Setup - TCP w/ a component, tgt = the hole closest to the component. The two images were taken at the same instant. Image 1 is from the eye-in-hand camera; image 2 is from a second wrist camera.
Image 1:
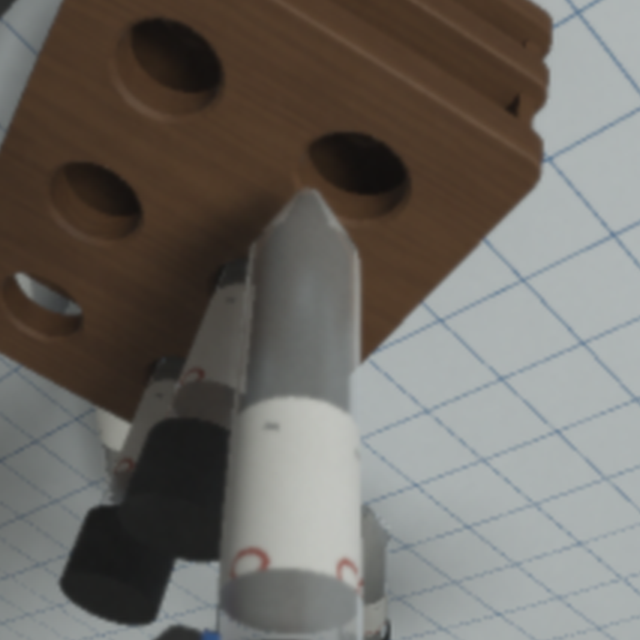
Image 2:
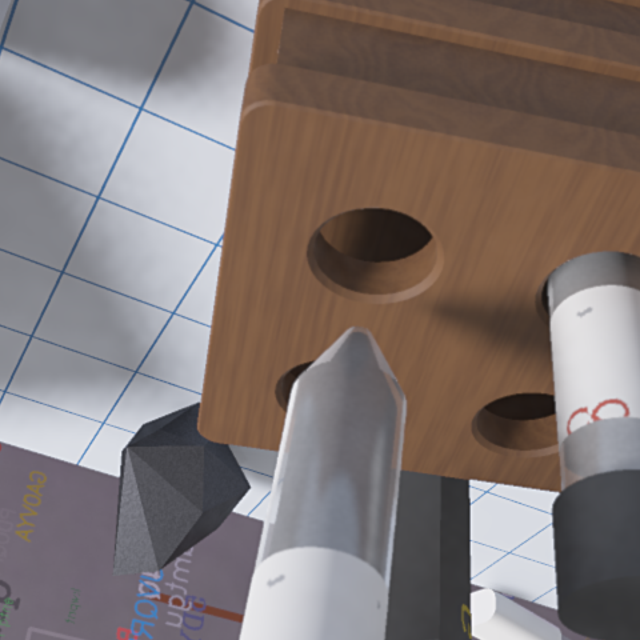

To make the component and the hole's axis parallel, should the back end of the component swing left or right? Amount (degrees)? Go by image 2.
right, 3°

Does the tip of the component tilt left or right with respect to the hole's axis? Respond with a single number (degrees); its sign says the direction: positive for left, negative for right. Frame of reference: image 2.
-3

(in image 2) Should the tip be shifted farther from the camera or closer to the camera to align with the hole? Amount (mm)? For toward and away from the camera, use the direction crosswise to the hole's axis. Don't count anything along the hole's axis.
closer, 6 mm

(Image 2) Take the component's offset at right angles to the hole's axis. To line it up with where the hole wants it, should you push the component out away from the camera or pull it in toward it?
Pull in

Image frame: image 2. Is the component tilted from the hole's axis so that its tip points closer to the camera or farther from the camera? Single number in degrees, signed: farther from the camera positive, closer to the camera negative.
10
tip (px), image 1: (307, 197)
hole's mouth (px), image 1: (351, 180)
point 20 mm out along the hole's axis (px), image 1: (323, 268)
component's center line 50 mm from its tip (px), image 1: (293, 487)
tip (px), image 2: (358, 336)
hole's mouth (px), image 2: (375, 258)
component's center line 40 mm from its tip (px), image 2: (323, 568)
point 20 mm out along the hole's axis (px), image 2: (369, 373)
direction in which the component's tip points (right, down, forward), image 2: [0.09, -0.71, 0.70]
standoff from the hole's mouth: 9 mm
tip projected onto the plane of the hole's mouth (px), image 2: (362, 284)
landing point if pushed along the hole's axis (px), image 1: (321, 159)
